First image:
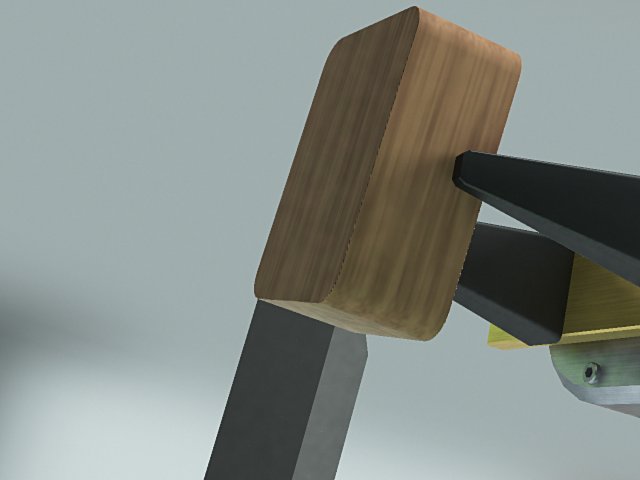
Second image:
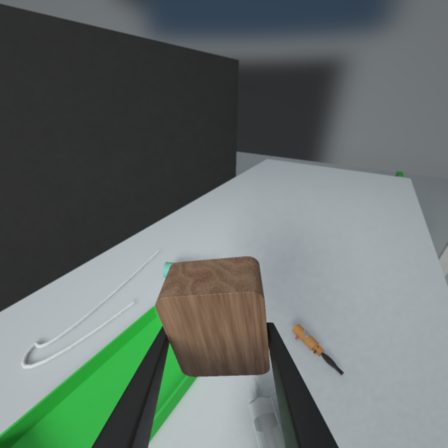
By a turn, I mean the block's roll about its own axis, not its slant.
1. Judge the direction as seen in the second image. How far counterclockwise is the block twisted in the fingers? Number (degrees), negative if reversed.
8

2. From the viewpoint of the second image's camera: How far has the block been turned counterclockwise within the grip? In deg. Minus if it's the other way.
8

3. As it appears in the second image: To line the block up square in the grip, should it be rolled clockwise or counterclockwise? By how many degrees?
Clockwise, 8°

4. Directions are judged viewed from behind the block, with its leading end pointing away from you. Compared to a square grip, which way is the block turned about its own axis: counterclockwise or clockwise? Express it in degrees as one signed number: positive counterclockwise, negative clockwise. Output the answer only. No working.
8
